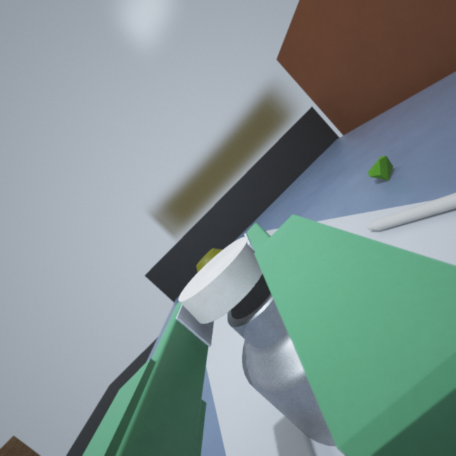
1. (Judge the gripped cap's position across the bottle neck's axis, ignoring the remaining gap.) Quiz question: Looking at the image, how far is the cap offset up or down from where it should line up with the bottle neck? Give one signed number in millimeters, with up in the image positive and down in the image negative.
-7.3 mm

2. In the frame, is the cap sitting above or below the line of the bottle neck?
Below

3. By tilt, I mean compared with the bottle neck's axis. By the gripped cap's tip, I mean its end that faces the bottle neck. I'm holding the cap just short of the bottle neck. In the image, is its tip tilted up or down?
Down
